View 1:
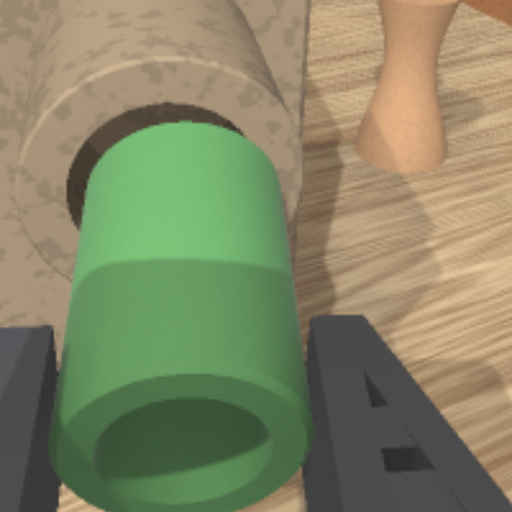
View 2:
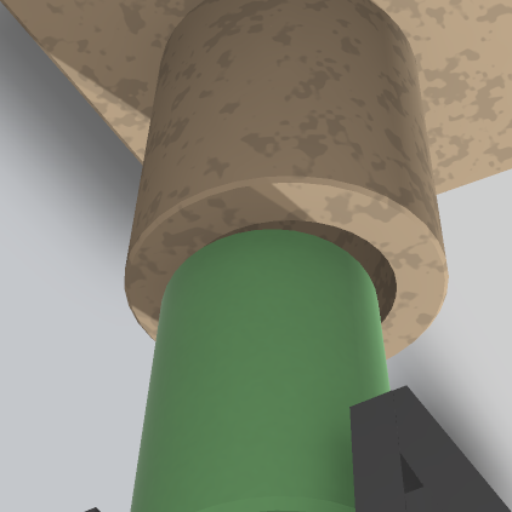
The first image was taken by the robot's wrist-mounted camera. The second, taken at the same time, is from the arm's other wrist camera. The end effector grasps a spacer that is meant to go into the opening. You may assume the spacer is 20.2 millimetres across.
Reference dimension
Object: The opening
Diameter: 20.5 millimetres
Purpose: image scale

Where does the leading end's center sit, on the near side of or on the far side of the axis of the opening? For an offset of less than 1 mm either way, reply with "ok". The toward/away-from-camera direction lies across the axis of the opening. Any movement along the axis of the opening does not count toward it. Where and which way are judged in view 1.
ok
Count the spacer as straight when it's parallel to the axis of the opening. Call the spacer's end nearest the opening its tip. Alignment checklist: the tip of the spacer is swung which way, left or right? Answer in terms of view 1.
right
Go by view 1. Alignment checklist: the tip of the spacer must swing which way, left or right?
left
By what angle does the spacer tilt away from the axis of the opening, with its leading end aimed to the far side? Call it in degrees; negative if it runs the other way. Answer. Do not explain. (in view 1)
-8
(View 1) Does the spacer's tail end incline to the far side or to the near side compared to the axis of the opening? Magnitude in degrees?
Far side, 8°
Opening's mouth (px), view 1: [166, 189]
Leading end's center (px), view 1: [185, 199]
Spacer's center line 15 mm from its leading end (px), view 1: [184, 311]
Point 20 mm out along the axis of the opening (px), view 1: [184, 314]
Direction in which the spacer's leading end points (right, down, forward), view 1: [-0.12, -0.55, 0.83]
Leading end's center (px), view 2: [271, 315]
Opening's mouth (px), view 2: [289, 294]
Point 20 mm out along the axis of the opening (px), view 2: [288, 489]
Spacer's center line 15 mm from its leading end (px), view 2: [270, 440]
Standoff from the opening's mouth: 2.0 mm
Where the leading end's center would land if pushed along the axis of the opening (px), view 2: [271, 298]
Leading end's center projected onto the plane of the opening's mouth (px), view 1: [183, 189]
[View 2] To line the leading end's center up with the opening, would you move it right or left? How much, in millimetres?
Right, 1.7 mm
